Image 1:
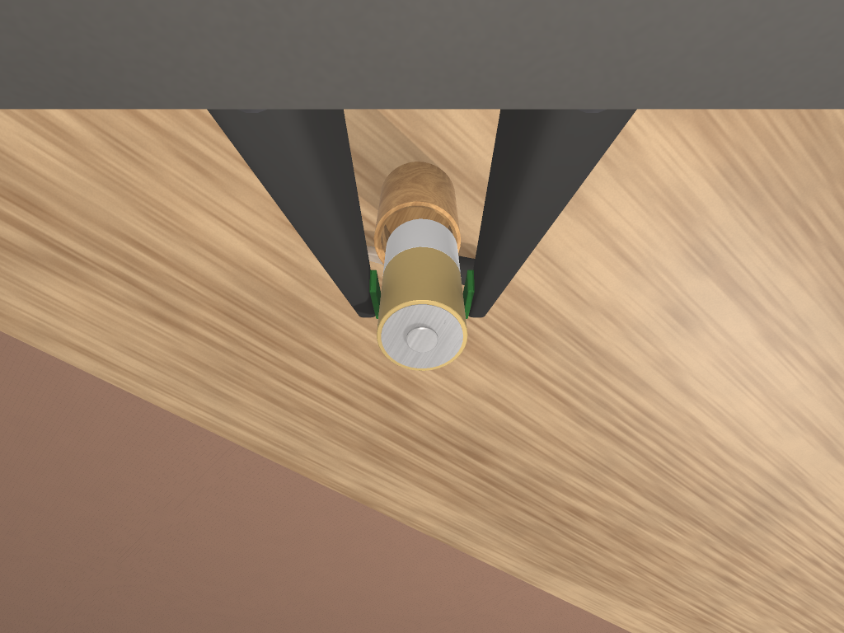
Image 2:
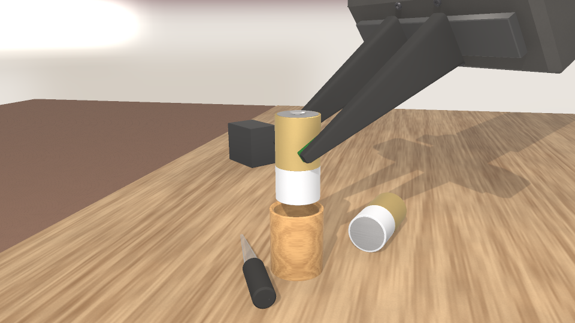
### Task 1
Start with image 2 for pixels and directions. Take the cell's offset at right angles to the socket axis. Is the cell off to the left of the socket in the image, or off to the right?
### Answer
It's off to the right.
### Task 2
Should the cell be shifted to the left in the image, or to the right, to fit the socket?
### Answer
It should be shifted to the left.
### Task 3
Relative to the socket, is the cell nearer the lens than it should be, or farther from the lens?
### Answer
Nearer
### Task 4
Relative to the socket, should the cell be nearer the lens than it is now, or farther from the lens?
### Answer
Farther
